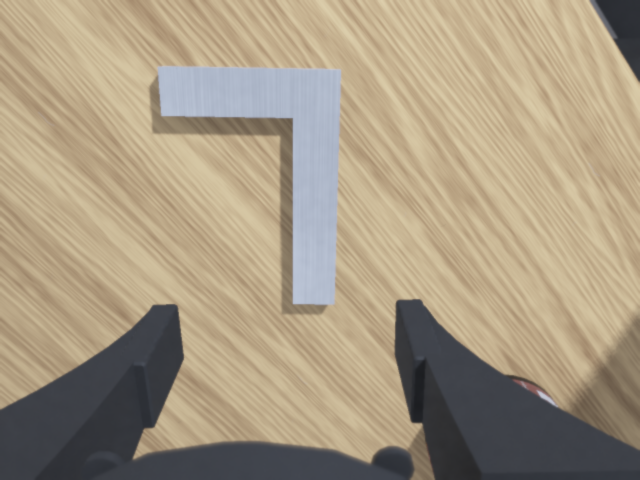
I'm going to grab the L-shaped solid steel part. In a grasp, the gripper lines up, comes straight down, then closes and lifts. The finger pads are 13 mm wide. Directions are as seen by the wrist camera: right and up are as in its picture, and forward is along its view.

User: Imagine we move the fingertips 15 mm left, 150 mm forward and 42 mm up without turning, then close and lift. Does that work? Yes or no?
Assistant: No
